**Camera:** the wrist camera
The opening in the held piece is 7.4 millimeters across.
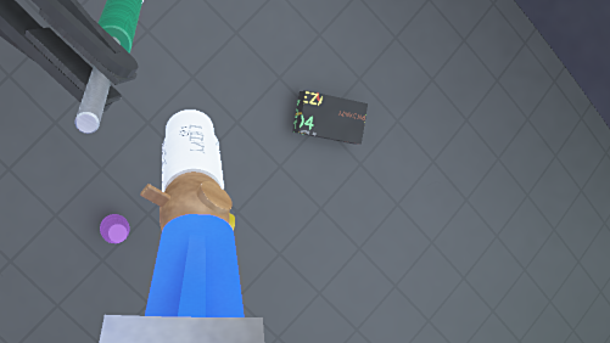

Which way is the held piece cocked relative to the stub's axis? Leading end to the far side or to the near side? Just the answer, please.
near side
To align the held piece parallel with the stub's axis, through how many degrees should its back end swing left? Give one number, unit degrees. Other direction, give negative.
3
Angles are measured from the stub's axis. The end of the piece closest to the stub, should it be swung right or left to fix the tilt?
It should be swung right.
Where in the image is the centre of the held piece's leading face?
[189, 130]
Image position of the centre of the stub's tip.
[86, 123]
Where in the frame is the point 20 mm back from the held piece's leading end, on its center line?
[191, 171]
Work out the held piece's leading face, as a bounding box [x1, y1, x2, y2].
[165, 109, 213, 150]
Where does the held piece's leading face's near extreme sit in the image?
[193, 109]
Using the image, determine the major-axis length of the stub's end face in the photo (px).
21
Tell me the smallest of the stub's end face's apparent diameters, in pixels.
18
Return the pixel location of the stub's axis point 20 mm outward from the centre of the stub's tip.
[75, 160]
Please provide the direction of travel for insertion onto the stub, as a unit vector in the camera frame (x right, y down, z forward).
[0.05, -0.42, 0.91]
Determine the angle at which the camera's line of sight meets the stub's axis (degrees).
29
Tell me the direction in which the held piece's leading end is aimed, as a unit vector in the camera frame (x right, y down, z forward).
[0.01, -0.46, 0.89]
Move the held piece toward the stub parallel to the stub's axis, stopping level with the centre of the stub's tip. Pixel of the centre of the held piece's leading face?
[189, 127]
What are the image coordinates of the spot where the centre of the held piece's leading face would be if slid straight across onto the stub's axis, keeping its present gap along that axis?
[86, 126]
